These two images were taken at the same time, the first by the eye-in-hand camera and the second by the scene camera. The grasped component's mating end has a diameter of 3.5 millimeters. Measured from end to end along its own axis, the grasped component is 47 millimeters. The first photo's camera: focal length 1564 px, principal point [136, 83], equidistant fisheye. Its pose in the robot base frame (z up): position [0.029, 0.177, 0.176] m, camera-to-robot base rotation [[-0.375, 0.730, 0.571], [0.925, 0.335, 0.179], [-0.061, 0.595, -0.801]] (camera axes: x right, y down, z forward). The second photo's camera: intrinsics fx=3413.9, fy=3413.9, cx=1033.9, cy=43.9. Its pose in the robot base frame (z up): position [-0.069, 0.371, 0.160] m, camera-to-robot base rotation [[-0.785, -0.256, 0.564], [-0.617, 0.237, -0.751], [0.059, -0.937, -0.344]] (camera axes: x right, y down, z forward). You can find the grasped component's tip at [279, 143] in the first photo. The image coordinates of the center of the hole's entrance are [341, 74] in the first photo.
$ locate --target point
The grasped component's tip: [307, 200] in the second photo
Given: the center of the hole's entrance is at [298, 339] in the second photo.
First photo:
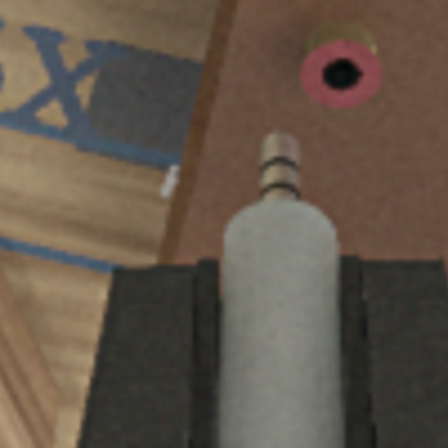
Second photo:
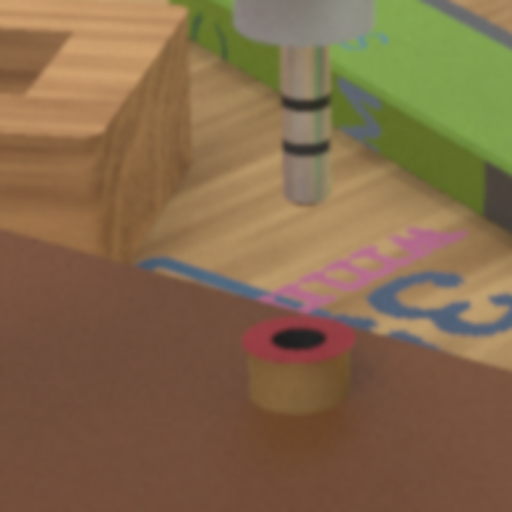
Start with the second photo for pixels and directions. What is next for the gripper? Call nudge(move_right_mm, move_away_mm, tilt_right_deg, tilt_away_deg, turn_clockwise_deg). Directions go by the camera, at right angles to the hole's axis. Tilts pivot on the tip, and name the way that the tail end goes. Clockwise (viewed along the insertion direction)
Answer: nudge(-0.8, -6.5, 0, 0, 0)
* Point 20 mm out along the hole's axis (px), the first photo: [351, 208]
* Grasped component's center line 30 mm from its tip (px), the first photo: [280, 375]
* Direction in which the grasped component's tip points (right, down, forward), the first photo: [0.07, -0.60, 0.80]
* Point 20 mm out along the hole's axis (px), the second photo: [294, 84]
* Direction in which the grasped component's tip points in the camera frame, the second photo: [-0.06, 0.94, 0.34]
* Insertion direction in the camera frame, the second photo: [-0.06, 0.94, 0.34]
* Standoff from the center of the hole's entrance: 8.2 mm
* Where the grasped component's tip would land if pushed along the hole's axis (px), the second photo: [308, 302]
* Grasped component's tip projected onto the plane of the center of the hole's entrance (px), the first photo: [278, 91]
